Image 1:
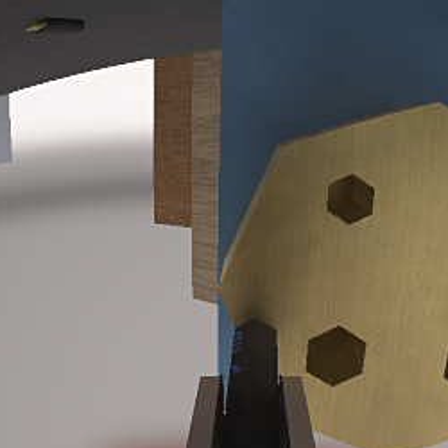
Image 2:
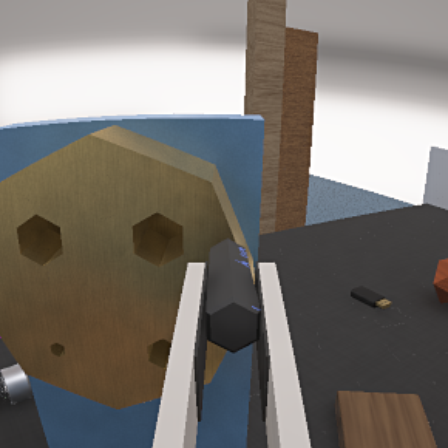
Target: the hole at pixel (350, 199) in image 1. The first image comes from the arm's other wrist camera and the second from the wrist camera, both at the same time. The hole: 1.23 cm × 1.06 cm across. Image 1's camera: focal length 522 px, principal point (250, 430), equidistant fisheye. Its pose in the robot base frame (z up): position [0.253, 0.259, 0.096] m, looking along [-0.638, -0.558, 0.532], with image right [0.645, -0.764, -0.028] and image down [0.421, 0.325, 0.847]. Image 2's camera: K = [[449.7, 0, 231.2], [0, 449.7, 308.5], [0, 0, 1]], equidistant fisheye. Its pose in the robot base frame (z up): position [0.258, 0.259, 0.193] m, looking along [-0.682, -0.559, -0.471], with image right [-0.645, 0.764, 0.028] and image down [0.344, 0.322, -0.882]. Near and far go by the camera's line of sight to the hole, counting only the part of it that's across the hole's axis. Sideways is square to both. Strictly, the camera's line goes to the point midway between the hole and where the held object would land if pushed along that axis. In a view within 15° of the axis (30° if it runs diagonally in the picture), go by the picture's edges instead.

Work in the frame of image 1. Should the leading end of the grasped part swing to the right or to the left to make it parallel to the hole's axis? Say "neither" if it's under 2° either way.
Left
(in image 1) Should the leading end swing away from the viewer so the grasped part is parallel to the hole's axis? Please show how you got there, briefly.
Leading end at (255, 338)
30 mm back along its center line: (252, 411)
If it were straight, that would be at (256, 396)
The difference has a component of 13.7 px away from the viewer
At about 4.54 px/mm, that's 13.7 / 4.54 = 3.0 mm
Its rear end leans asin(3.0 / 30) = 6° that way, so its leading end points toward the viewer
So: Yes
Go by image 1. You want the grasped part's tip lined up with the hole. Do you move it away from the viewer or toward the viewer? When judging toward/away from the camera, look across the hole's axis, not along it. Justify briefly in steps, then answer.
Image 1: leading end at (255, 338), hole at (350, 199)
Image 2: leading end at (227, 257), hole at (163, 354)
Let g be the gap along the axis, d the offset away from image 1's camera, and s the offset to the right in image 1
s ≈ -32.3 mm
In image 1 it looks -0.2 mm out along the axis: 0.21 g + 0.77 d + 0.6 s = -0.2
In image 2 it looks -31.5 mm out along the axis: 0.57 g - 0.66 d + 0.48 s = -31.5
Solving: g = 0.6 mm, d = 24.7 mm
So: Toward
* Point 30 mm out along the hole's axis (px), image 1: (381, 220)
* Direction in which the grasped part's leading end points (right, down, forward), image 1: [0.03, -0.63, 0.78]
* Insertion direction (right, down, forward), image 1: [0.00, -0.53, 0.85]
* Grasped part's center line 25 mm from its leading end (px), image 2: (229, 283)
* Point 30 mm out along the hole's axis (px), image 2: (150, 414)
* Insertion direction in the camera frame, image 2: [0.00, -0.47, 0.88]
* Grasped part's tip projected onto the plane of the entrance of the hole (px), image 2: (227, 256)
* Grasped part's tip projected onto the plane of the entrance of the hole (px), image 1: (255, 337)
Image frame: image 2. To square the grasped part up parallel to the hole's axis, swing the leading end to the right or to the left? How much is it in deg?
0°
